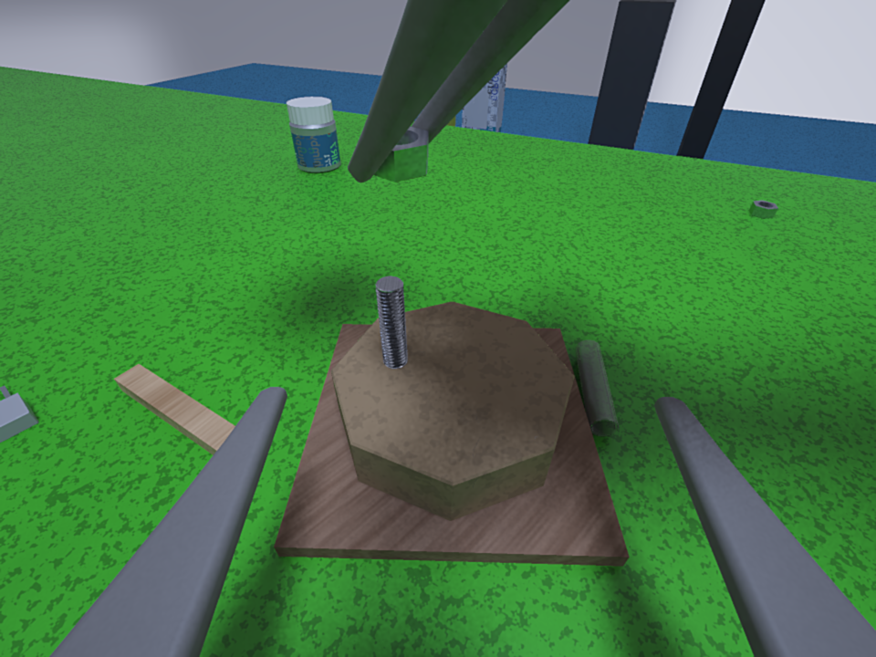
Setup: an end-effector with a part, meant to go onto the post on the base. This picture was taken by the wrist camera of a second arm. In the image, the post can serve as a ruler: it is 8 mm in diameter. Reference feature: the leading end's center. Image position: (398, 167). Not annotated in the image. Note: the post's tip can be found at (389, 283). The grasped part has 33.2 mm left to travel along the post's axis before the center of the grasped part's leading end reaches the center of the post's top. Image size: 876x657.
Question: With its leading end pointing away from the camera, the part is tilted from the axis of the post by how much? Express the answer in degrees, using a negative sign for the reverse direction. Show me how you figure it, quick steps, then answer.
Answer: If it were straight, the part would be seen about 71° from end-on
It's seen about 66° from end-on
Its back end leans 71 - 66 = 5° towards the camera, so its leading end points away from the camera
Final answer: 5
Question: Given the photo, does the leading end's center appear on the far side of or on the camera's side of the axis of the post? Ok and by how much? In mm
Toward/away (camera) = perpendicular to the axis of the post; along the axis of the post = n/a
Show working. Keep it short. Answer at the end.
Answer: Leading end at (398, 167), post at (389, 283)
Gap along the axis ≈ 33.2 mm
Pushed straight on, it lands at (405, 290)
Its miss has a component of 8.3 px towards the camera
Scale that way ≈ 2.04 px/mm
Offset = 8.3 / 2.04 = 4.1 mm
Final answer: 4.1 mm to the camera's side
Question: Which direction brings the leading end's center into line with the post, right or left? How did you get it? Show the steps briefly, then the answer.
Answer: Leading end at (398, 167), post at (389, 283)
Gap along the axis ≈ 33.2 mm
Pushed straight on, it lands at (405, 290)
Its miss has a component of 15.1 px right
Scale that way ≈ 3.64 px/mm
Offset = 15.1 / 3.64 = 4.1 mm
Final answer: left
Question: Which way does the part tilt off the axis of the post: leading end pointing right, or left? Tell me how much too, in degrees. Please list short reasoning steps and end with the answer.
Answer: Leading end at (398, 167)
10 mm back along its center line: (396, 120)
If it were straight, that would be at (396, 119)
The difference has a component of 0.4 px right
At about 4.83 px/mm, that's 0.4 / 4.83 = 0.1 mm
Its back end leans asin(0.1 / 10) = 1° that way, so its leading end points left
Final answer: 1° left
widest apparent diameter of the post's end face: 28 px
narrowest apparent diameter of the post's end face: 15 px
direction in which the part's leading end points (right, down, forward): [-0.02, 0.71, 0.70]
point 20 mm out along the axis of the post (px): (384, 216)
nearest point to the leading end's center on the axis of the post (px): (379, 162)
